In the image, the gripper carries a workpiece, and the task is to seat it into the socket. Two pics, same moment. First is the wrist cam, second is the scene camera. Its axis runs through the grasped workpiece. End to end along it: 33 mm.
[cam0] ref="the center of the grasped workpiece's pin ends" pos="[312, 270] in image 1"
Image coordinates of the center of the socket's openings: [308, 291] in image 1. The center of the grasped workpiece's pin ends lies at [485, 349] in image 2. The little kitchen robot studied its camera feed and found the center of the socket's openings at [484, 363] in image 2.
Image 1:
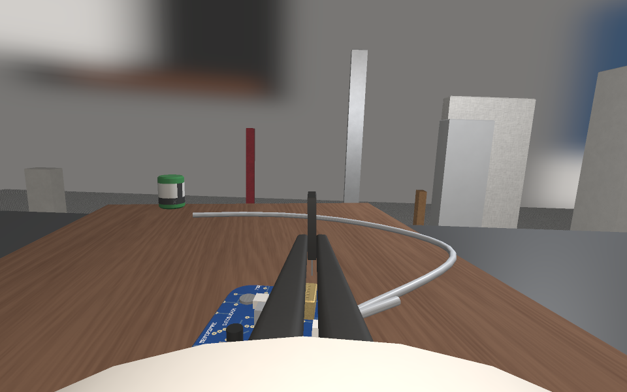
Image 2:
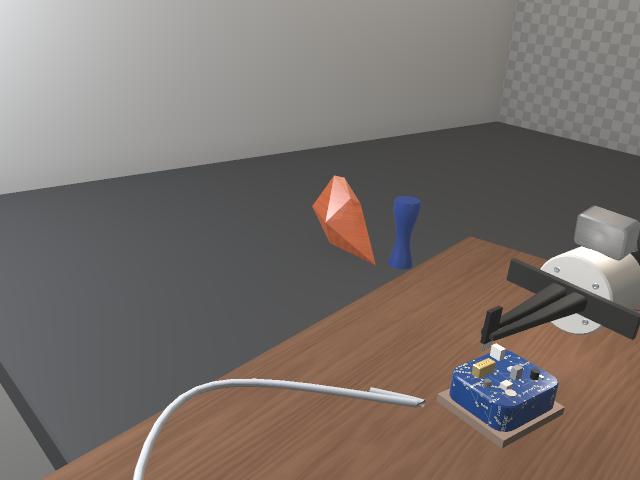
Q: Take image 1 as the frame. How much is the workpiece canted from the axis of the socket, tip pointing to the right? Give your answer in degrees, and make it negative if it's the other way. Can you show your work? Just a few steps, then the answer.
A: Tip at [312, 270]
30 mm back along its center line: [312, 201]
If it were straight, that would be at [314, 201]
The difference has a component of 2.5 px to the left
At about 2.42 px/mm, that's 2.5 / 2.42 = 1.0 mm
Its back end leans asin(1.0 / 30) = 2° that way, so its tip points to the right
So: +2
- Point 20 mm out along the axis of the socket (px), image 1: [309, 247]
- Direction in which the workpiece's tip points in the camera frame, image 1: [0.00, 0.98, 0.19]
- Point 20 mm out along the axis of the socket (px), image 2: [489, 338]
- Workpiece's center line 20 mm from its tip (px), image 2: [491, 325]
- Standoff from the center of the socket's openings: 10.3 mm
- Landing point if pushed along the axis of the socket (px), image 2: [483, 361]
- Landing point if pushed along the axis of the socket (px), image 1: [311, 292]

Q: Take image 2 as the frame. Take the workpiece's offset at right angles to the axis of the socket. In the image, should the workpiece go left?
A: No

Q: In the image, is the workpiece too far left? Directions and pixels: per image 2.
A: Yes
